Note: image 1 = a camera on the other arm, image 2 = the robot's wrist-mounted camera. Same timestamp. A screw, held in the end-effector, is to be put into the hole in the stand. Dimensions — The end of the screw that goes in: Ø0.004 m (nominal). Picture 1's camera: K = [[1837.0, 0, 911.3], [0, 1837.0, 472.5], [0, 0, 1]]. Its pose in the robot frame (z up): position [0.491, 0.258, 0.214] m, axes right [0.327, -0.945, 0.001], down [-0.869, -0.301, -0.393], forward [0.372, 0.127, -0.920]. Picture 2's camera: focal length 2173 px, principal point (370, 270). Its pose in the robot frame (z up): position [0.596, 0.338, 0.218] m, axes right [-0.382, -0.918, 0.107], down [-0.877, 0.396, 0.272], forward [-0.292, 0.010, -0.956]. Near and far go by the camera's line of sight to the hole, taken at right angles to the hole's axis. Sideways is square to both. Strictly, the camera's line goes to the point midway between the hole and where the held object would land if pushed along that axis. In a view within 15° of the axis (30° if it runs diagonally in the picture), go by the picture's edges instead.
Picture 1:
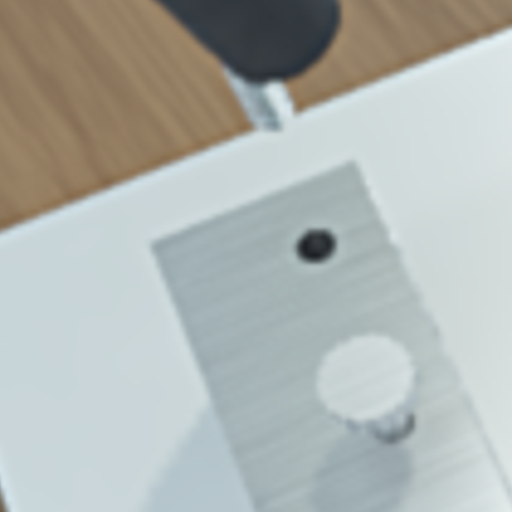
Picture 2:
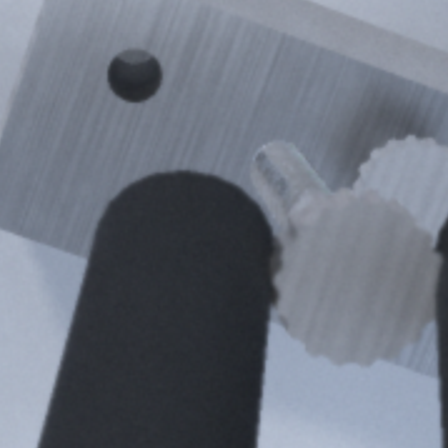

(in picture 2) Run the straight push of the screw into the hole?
Not yet. Swing the screw's back end 5° left, pivoting on its tip. Shift the screw 9.5 mm left. Then guide it straight in.
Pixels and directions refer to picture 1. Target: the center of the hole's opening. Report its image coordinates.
(316, 245)
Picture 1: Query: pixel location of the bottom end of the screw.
(272, 113)
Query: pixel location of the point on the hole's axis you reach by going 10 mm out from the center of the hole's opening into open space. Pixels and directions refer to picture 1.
(287, 196)
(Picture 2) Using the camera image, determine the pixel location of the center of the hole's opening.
(134, 75)
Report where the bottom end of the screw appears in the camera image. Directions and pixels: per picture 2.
(278, 168)
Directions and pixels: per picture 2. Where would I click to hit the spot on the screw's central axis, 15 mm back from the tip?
(317, 223)
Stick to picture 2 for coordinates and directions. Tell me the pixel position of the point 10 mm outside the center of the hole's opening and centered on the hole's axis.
(135, 99)
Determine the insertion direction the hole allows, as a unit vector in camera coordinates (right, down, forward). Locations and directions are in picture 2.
[-0.11, -0.27, 0.96]
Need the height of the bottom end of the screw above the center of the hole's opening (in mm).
34.4
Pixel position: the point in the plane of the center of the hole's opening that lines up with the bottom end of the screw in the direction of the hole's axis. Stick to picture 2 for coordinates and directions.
(250, 74)
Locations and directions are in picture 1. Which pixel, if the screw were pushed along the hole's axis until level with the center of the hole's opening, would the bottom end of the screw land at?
(374, 298)
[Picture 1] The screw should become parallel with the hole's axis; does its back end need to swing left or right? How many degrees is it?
1° left
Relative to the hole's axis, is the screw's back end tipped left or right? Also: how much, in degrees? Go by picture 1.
1° right
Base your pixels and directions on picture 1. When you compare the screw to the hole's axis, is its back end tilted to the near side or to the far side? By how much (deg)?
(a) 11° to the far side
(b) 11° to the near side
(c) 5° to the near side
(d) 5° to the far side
c
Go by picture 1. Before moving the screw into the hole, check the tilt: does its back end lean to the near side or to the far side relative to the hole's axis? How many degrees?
5° to the near side
